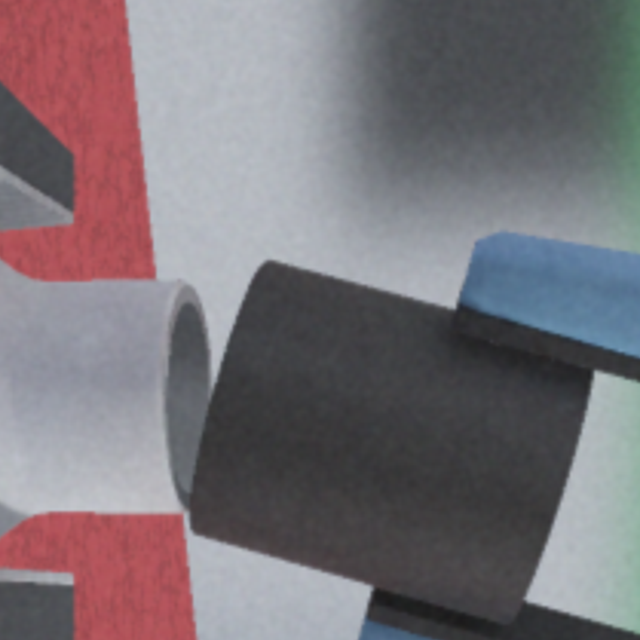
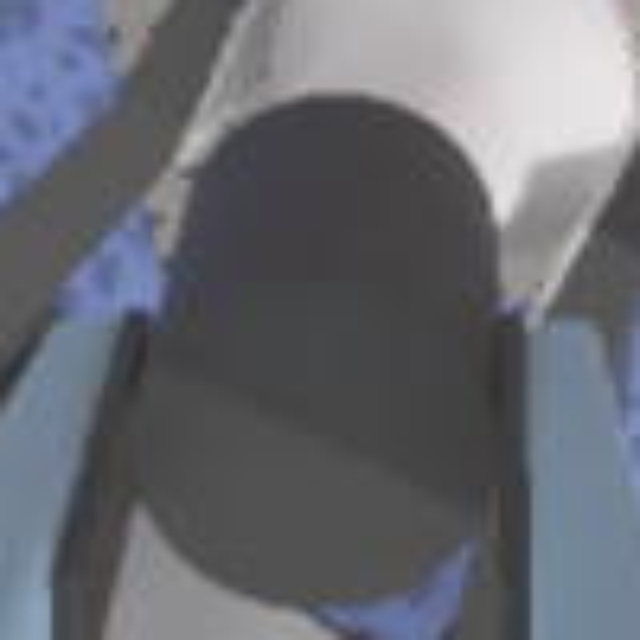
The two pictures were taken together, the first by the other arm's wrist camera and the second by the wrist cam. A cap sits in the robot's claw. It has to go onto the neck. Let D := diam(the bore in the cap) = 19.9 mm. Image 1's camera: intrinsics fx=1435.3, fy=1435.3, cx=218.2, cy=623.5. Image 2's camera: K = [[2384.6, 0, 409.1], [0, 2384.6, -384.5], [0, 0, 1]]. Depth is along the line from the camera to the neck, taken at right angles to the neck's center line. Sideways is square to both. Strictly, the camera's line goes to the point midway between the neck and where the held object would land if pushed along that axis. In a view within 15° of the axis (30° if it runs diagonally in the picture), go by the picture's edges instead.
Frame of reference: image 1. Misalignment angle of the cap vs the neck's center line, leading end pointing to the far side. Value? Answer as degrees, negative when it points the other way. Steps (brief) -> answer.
If it were straight, the cap would be seen about 79° from end-on
It's seen about 83° from end-on
Its back end leans 83 - 79 = 4° to the far side, so its leading end points to the near side
Answer: -4

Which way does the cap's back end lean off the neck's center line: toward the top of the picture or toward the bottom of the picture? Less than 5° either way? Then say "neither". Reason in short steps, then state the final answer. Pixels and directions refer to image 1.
Leading end at x=230, y=398
20 mm back along its center line: x=465, y=464
If it were straight, that would be at x=475, y=398
The difference has a component of 66.1 px toward the bottom of the picture
At about 12.52 px/mm, that's 66.1 / 12.52 = 5.3 mm
Its back end leans asin(5.3 / 20) = 15° that way, so its leading end points toward the top of the picture
Answer: down
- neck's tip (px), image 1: x=189, y=397
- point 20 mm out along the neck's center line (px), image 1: x=433, y=397
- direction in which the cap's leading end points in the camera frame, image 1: [-0.96, -0.28, 0.09]
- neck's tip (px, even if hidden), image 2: x=353, y=217
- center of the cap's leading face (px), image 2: x=340, y=236
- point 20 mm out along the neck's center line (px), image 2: x=256, y=353
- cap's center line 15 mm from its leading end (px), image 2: x=326, y=347
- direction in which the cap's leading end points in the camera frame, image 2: [0.03, -0.24, 0.97]
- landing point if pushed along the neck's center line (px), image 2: x=355, y=216
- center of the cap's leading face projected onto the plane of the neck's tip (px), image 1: x=190, y=398
